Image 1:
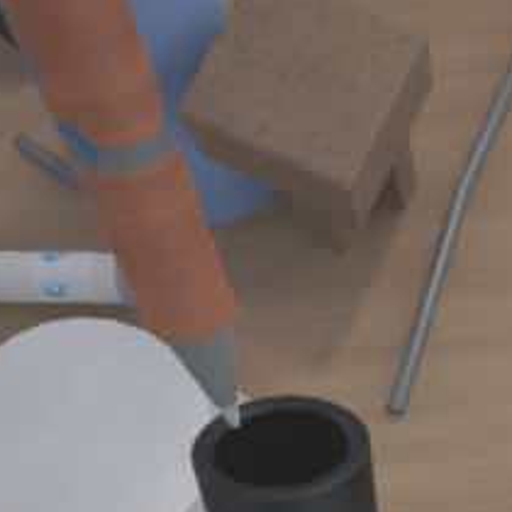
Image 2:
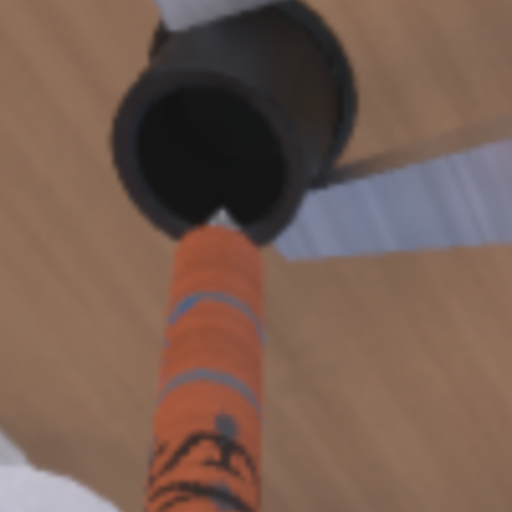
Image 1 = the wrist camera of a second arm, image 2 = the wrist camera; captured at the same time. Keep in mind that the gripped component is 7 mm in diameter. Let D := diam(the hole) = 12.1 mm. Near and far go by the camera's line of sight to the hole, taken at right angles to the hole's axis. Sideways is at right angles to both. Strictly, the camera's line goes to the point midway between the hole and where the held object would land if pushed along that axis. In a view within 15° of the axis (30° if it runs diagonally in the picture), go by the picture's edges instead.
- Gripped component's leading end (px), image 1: (235, 425)
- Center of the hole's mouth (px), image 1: (281, 441)
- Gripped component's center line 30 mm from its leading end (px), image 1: (98, 86)
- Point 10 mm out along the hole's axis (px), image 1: (262, 347)
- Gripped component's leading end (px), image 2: (222, 215)
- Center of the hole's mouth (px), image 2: (209, 162)
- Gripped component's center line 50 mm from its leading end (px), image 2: (205, 482)
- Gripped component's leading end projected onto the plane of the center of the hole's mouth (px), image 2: (225, 211)
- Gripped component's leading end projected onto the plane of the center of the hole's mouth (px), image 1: (237, 435)
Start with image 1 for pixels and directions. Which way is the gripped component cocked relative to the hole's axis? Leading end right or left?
Right
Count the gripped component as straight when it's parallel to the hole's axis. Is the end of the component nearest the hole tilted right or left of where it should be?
right
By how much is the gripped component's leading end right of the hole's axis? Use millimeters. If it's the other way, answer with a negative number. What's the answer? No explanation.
-4
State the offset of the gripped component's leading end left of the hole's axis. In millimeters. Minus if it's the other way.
4
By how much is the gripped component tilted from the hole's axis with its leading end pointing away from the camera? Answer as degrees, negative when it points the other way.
6
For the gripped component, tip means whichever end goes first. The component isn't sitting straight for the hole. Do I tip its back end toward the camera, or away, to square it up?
Away
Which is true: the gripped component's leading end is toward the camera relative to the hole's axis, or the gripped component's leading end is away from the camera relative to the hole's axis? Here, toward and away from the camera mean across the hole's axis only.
Away
